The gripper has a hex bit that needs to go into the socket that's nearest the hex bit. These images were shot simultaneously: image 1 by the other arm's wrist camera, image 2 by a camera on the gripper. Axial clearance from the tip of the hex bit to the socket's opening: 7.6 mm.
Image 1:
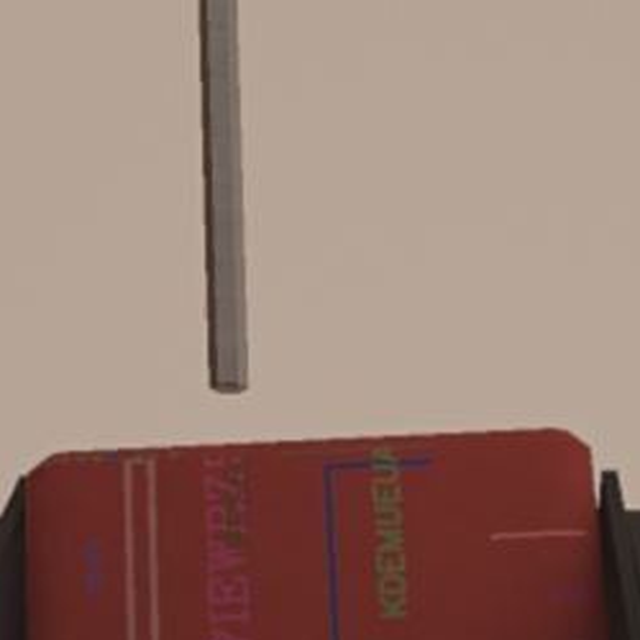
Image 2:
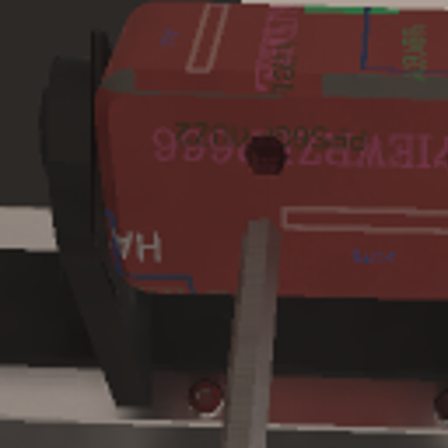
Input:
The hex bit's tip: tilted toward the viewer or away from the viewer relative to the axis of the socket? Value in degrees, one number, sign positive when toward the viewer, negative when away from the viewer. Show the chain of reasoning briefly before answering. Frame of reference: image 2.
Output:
If it were straight, the hex bit would be seen about 24° from end-on
It's seen about 29° from end-on
Its rear end leans 29 - 24 = 5° away from the viewer, so its tip points toward the viewer
=> +5

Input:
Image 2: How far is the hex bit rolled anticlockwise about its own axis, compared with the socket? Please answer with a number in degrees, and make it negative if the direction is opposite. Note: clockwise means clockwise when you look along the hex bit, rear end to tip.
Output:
+6

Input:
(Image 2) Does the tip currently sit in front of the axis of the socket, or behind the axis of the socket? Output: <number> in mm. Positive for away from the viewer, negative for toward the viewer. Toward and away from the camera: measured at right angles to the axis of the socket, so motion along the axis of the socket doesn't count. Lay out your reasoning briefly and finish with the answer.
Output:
Image 2: tip at (262, 234), socket at (265, 156)
Image 1: tip at (228, 390), socket at (237, 488)
Let g be the gap along the axis, d the offset away from image 2's camera, and s the offset to the right in image 2
s ≈ 0.9 mm
In image 2 it looks 6.2 mm out along the axis: 0.37 g + 0.93 d - 0.01 s = 6.2
In image 1 it looks 8.4 mm out along the axis: 0.96 g + 0.27 d + 0.1 s = 8.4
Solving: g = 7.6 mm, d = 3.6 mm
=> +3.6
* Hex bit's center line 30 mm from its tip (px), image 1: (219, 54)
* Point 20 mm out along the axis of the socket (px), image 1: (229, 275)
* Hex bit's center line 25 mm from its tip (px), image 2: (246, 403)
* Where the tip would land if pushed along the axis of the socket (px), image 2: (268, 198)
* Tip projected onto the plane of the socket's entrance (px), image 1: (232, 476)

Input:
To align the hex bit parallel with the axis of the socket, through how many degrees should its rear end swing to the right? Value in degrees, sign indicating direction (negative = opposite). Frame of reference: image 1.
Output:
0
